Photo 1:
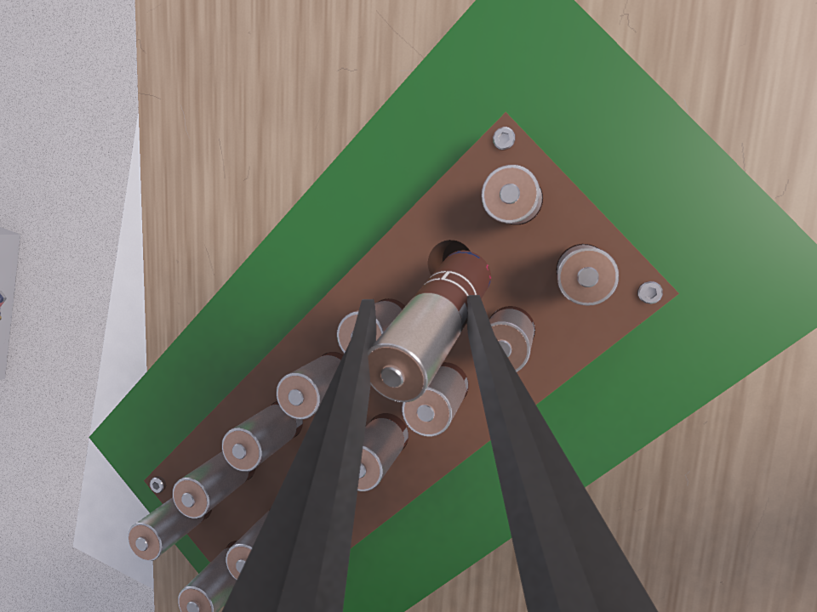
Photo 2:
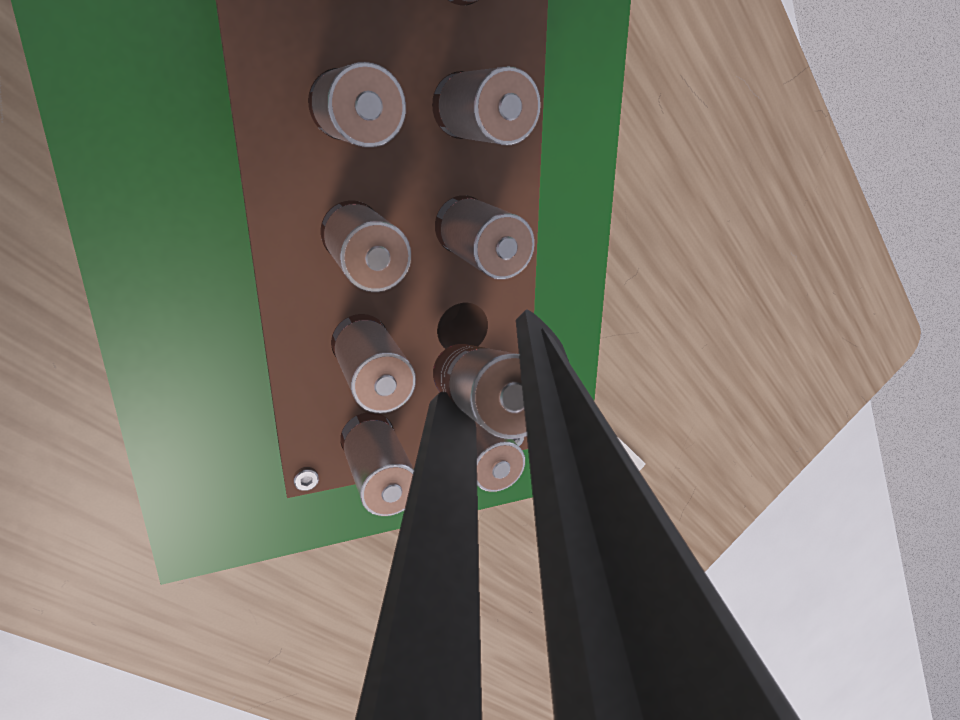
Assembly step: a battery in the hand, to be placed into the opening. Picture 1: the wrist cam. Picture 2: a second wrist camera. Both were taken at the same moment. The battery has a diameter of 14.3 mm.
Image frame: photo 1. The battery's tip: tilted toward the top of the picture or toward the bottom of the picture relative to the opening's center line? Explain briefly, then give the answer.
Tip at (466, 273)
50 mm back along its center line: (393, 374)
If it were straight, that would be at (422, 295)
The difference has a component of 84.4 px toward the bottom of the picture
At about 5.04 px/mm, that's 84.4 / 5.04 = 16.7 mm
Its rear end leans asin(16.7 / 50) = 20° that way, so its tip points toward the top of the picture
Answer: Up

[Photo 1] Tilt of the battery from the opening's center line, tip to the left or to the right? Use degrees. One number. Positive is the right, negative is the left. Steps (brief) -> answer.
Tip at (466, 273)
50 mm back along its center line: (393, 374)
If it were straight, that would be at (422, 295)
The difference has a component of 33.4 px to the left
At about 4.95 px/mm, that's 33.4 / 4.95 = 6.7 mm
Its rear end leans asin(6.7 / 50) = 8° that way, so its tip points to the right
Answer: +8

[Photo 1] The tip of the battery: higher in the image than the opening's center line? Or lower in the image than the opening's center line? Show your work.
Tip at (466, 273), opening at (450, 263)
Gap along the axis ≈ 17.6 mm
Pushed straight in, it lands at (475, 269)
Its miss has a component of 5.2 px toward the bottom of the picture
Scale that way ≈ 3.18 px/mm
Offset = 5.2 / 3.18 = 1.6 mm
Answer: Lower
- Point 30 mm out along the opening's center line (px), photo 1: (428, 270)
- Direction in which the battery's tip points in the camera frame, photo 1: [0.38, -0.46, 0.80]
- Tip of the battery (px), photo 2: (461, 372)
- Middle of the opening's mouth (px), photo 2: (462, 328)
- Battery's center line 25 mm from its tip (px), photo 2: (482, 382)
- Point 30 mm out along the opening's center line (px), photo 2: (507, 370)
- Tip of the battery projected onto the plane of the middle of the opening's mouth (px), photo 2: (439, 347)

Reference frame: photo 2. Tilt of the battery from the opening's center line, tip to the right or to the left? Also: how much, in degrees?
Right, 8°

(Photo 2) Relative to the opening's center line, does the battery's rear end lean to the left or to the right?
Left

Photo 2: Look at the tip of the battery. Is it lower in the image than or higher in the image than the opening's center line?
Lower

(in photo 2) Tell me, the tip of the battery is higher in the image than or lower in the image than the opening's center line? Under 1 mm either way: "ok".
Lower
